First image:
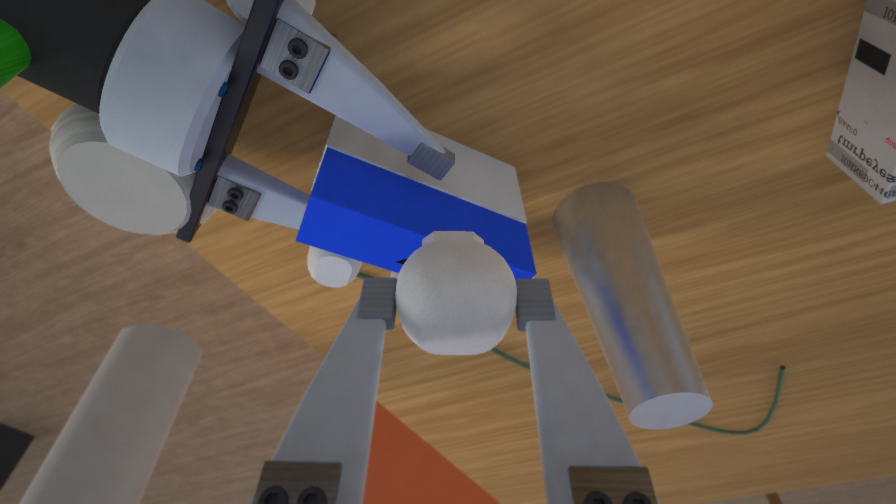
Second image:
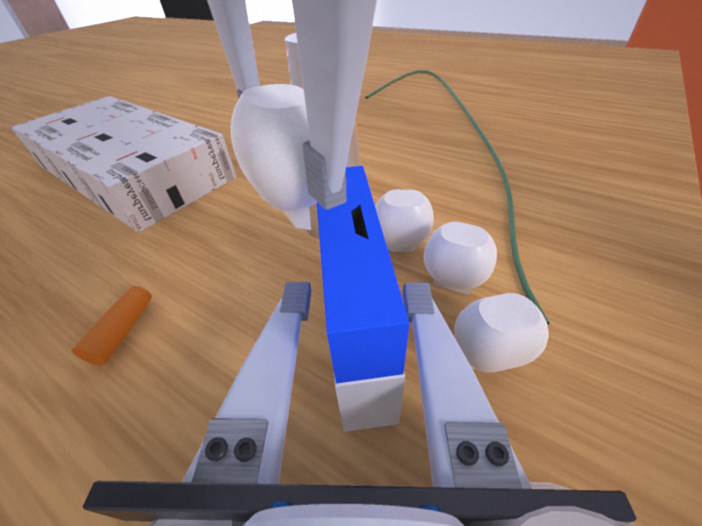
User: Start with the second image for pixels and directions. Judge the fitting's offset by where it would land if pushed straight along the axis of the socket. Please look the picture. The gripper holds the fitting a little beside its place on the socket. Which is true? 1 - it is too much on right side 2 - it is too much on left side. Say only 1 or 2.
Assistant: 2
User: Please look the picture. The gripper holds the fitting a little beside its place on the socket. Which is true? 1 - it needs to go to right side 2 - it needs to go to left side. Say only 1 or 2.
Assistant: 1
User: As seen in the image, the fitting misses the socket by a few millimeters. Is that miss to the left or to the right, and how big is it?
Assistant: To the left, 23 mm
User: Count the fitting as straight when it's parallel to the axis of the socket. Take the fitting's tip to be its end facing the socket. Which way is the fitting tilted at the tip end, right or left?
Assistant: Left
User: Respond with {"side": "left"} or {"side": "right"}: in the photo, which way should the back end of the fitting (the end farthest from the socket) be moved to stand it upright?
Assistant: {"side": "left"}
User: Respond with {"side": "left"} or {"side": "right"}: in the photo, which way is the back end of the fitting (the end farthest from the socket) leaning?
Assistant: {"side": "right"}
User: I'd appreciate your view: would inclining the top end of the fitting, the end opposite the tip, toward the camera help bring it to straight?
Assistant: Yes
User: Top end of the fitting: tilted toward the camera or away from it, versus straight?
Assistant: Away
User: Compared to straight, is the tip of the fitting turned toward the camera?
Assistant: Yes
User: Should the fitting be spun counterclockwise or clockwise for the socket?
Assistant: Clockwise
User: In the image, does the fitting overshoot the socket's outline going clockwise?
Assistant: No.
